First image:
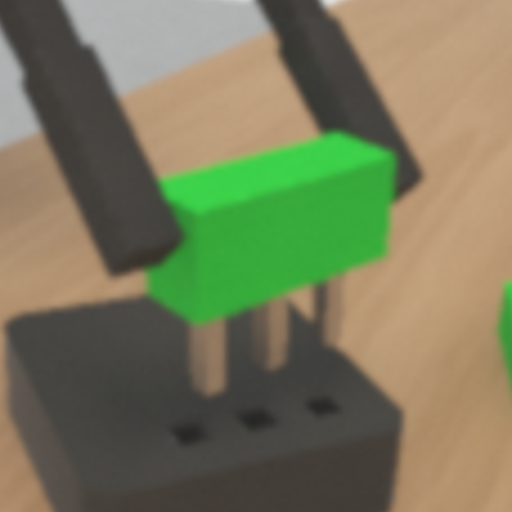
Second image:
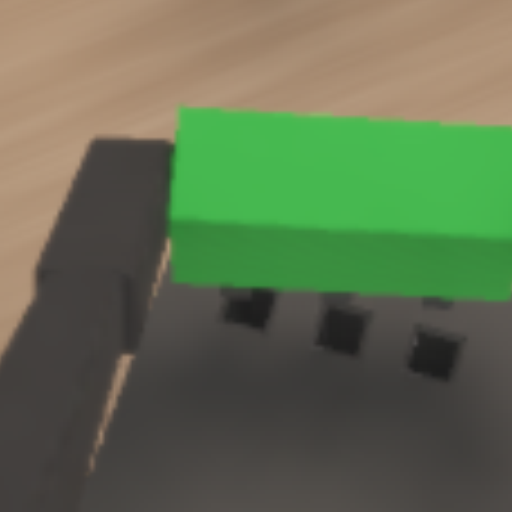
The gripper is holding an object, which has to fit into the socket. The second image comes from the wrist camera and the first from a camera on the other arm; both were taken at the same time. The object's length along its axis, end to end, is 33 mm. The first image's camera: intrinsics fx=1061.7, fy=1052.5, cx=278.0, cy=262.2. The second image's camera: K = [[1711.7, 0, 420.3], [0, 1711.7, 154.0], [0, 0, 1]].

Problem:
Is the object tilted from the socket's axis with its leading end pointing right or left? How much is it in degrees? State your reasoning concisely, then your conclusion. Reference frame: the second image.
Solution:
Leading end at (337, 289)
30 mm back along its center line: (352, 184)
If it were straight, that would be at (340, 181)
The difference has a component of 12.7 px right
At about 9.6 px/mm, that's 12.7 / 9.6 = 1.3 mm
Its top leans asin(1.3 / 30) = 2° that way, so its leading end points left
Final answer: Left, 2 degrees
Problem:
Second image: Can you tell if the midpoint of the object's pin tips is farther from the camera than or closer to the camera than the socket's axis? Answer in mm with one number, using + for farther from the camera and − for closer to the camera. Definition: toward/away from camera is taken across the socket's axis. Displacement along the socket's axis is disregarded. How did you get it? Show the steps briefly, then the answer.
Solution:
The second image: leading end at (337, 289), socket at (341, 328)
The first image: leading end at (269, 362), socket at (258, 416)
Let g be the gap along the axis, d the offset away from the second image's camera, and s the offset to the right in the second image
s ≈ -0.7 mm
In the second image it looks 4.7 mm out along the axis: 0.35 g + 0.94 d = 4.7
In the first image it looks 8.8 mm out along the axis: 0.84 g - 0.41 d - 0.36 s = 8.8
Solving: g = 10.7 mm, d = 1.0 mm
Final answer: +1.0
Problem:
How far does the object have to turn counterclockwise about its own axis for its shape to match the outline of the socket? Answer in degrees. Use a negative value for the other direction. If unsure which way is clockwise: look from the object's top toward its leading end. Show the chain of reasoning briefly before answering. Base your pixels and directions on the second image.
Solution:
Across its leading end, its midline runs from (221, 283) to (451, 295)
Matched to the socket, that would run from (227, 257) to (447, 321)
So it's rolled about 14° counterclockwise
Final answer: -14
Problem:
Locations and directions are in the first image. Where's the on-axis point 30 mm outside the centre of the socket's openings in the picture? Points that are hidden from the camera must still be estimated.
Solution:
(269, 250)
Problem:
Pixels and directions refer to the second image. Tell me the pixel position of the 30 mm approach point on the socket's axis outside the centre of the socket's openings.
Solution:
(345, 232)
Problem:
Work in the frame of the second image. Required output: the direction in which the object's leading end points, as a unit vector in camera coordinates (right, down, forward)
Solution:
[-0.10, 0.43, 0.90]
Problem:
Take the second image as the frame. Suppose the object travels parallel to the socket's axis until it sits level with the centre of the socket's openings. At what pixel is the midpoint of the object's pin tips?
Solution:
(336, 321)
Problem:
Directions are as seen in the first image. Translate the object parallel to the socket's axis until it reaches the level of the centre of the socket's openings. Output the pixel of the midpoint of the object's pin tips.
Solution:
(266, 418)
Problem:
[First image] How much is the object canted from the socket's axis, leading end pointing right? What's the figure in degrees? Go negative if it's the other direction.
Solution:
+2
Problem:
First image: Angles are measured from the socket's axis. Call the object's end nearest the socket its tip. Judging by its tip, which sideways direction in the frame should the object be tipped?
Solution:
Left
